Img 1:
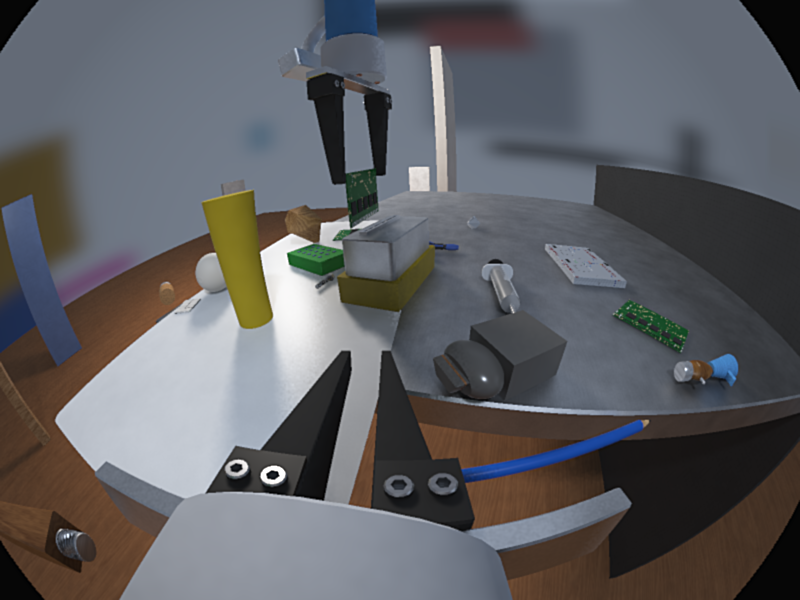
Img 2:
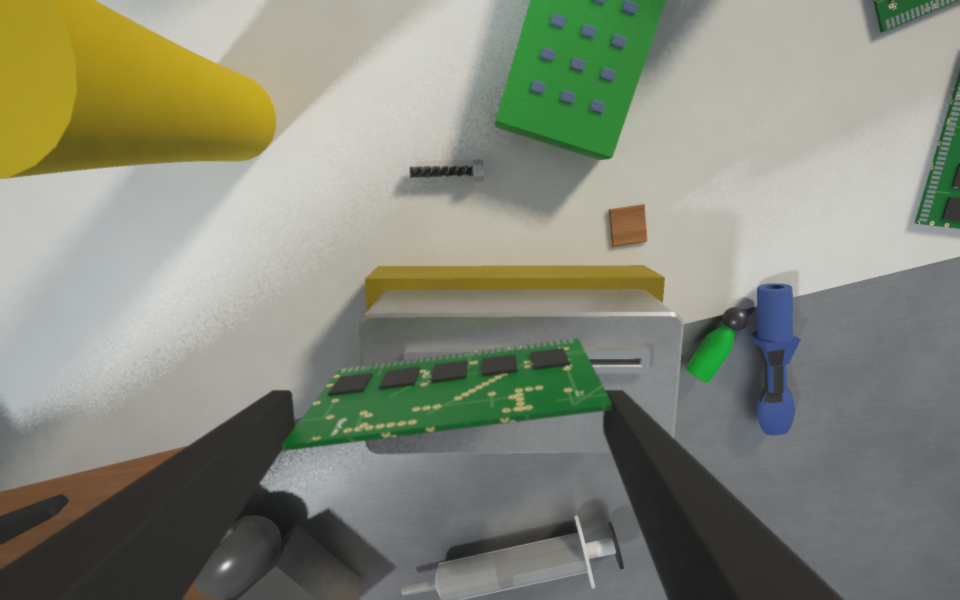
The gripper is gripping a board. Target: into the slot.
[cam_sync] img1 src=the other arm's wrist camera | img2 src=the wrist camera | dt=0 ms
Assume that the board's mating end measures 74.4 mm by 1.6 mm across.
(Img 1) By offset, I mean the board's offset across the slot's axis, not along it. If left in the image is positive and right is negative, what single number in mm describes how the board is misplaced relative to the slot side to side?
+15.3 mm

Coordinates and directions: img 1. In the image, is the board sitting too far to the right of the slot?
No

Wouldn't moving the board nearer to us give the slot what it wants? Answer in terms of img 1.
No

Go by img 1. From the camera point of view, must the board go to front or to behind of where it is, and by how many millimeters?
To behind, 17.1 mm

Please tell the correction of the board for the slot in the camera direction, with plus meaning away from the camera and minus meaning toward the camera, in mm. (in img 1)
+17.1 mm
